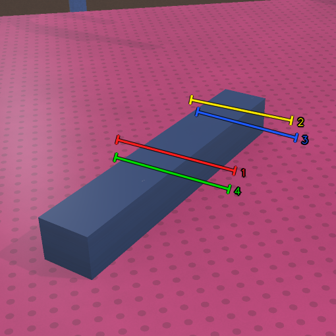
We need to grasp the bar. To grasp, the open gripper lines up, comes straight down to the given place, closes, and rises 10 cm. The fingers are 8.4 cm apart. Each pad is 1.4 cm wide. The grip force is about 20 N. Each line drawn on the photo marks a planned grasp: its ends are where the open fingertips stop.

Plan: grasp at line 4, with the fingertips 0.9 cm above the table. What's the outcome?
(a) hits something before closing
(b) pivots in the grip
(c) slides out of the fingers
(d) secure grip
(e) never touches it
d
